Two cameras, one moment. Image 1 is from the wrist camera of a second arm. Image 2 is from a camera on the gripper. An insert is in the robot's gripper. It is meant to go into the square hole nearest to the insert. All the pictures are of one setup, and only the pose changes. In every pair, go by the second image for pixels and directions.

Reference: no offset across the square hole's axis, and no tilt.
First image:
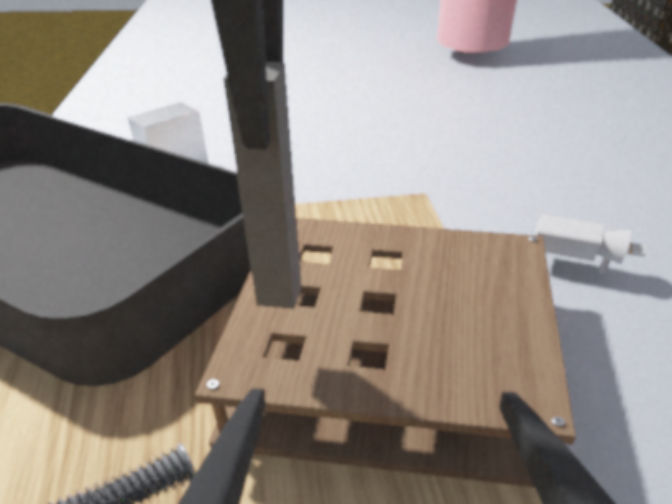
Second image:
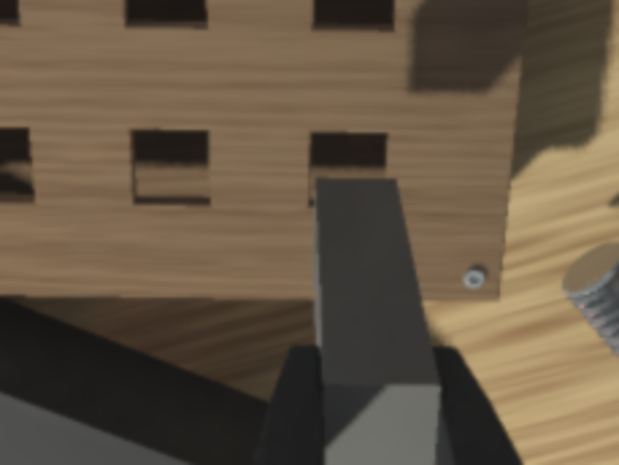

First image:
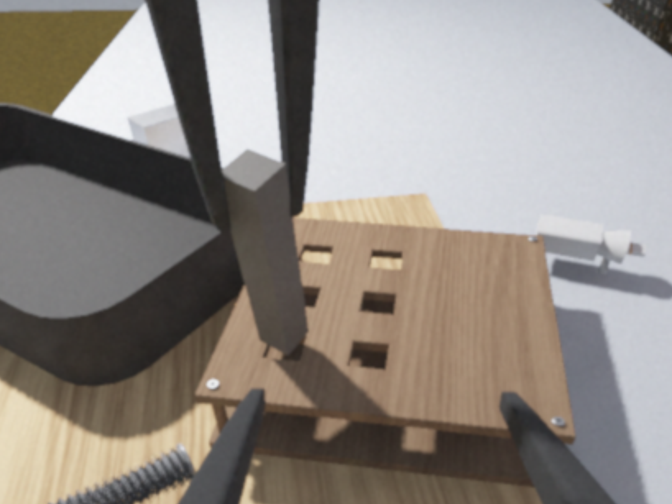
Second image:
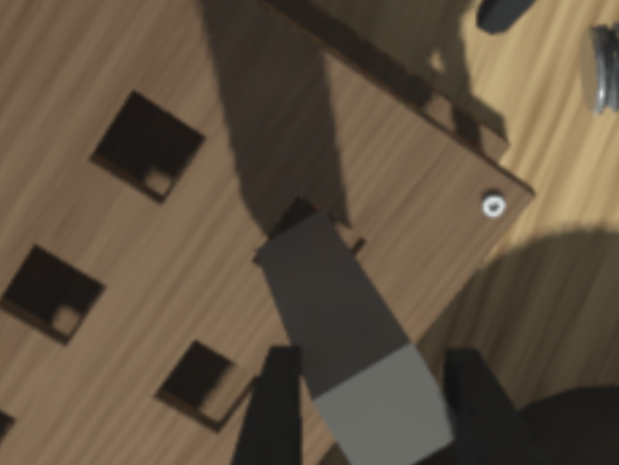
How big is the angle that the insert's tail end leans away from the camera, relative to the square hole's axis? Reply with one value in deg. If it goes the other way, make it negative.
-8.3
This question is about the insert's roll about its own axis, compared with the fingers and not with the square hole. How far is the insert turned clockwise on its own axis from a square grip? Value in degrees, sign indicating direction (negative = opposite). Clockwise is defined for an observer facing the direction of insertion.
-31.2
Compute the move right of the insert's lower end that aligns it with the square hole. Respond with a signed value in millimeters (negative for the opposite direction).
+0.1
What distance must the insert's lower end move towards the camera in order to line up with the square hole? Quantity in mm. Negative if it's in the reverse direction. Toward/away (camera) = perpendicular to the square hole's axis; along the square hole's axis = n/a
0.0
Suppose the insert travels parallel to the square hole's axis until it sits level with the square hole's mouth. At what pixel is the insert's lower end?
(307, 250)

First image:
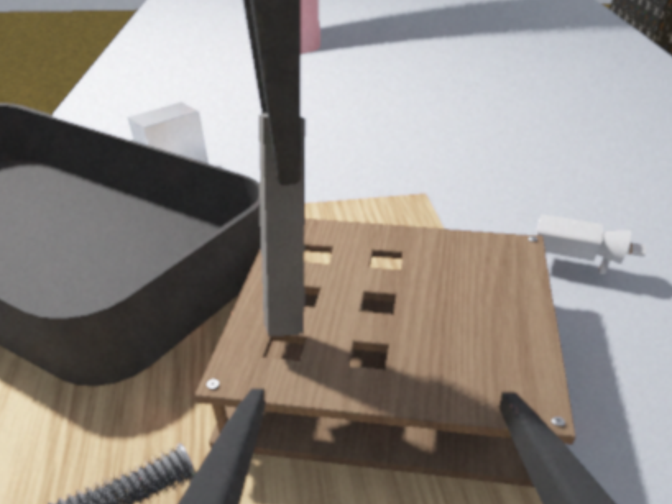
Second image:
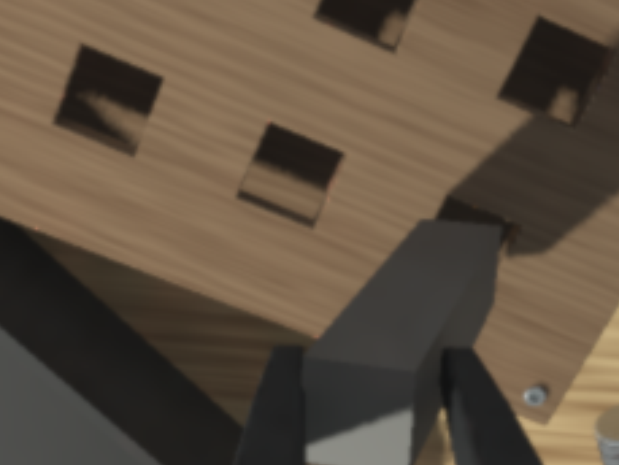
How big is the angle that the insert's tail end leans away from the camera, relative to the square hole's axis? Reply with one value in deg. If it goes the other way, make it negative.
-12.4
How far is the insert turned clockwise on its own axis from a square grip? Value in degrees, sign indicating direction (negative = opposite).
+1.0
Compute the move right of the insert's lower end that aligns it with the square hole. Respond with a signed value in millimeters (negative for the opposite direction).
+2.0
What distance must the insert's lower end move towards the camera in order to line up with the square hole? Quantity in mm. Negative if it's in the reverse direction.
-1.1
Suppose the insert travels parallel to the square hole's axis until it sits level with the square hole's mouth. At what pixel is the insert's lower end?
(453, 245)
